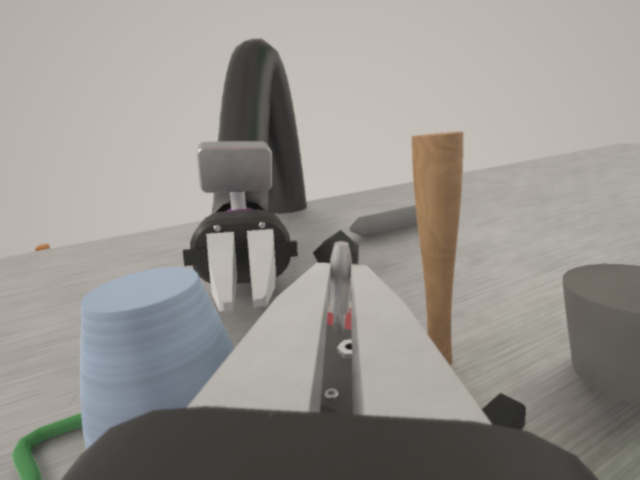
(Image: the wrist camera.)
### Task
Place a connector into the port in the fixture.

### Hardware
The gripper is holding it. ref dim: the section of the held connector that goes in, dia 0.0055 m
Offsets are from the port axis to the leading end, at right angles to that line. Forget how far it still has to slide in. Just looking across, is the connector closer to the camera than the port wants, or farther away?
farther away

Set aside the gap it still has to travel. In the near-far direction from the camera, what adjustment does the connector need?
Move it nearer the camera.

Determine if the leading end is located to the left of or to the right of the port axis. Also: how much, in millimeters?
Left, 4.9 mm

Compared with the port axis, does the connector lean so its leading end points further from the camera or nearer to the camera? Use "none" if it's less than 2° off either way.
none

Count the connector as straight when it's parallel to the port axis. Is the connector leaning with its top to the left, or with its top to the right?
Top to the right

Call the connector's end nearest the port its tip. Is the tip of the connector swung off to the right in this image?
No.
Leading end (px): (338, 331)
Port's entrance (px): (350, 346)
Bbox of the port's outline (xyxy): [344, 342, 357, 350]
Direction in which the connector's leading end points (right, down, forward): [-0.02, 0.96, 0.28]
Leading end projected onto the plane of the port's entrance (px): (340, 344)
